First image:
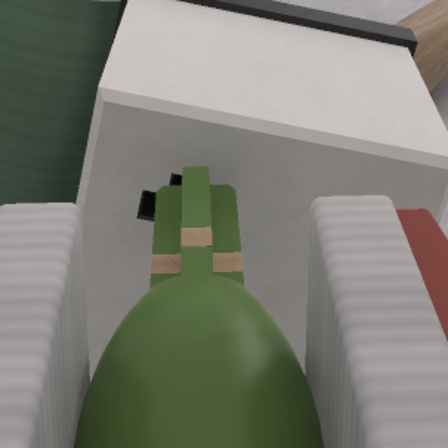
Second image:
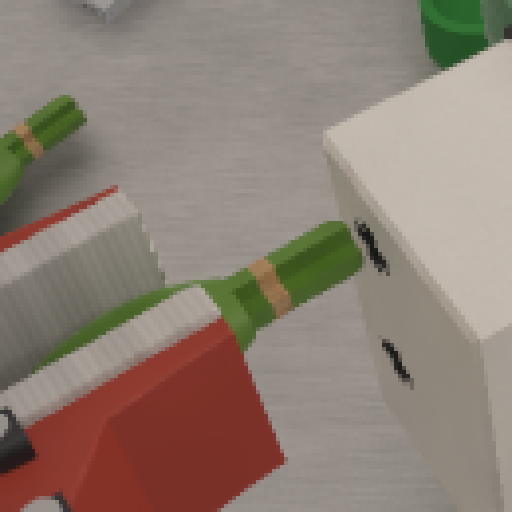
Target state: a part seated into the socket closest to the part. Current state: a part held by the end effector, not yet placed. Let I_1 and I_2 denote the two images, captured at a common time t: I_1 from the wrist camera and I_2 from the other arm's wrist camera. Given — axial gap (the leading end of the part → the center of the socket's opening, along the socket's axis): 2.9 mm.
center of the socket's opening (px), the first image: (180, 212)
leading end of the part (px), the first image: (196, 194)
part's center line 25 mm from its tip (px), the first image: (198, 400)
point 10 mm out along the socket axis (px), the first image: (173, 277)
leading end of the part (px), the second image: (350, 242)
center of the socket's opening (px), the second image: (371, 247)
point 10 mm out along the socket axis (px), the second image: (303, 283)
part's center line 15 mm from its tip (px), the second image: (247, 301)
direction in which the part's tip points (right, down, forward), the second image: [0.82, -0.47, 0.32]
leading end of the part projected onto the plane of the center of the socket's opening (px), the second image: (371, 231)
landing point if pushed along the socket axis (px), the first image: (197, 177)

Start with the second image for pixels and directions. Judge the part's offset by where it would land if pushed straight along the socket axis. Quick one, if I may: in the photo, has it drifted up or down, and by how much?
Up, 1.8 mm

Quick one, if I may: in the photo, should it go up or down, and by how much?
Down, 1.8 mm

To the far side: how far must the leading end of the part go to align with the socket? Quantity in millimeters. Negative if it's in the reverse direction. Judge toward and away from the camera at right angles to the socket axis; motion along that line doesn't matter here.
4.1

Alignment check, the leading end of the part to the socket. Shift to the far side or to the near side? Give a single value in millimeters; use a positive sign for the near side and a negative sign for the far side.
-4.1

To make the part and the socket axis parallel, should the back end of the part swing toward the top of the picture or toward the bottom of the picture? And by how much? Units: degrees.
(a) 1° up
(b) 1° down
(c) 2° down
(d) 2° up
d

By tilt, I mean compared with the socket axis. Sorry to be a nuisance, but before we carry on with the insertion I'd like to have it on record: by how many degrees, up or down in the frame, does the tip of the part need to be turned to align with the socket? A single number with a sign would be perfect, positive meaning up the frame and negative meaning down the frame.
-2°

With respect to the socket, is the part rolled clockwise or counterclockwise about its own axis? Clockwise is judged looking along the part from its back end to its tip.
counterclockwise

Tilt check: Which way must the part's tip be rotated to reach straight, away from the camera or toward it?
The tip must be rotated 2° toward the camera.

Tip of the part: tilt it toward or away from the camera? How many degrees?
Toward, 2°
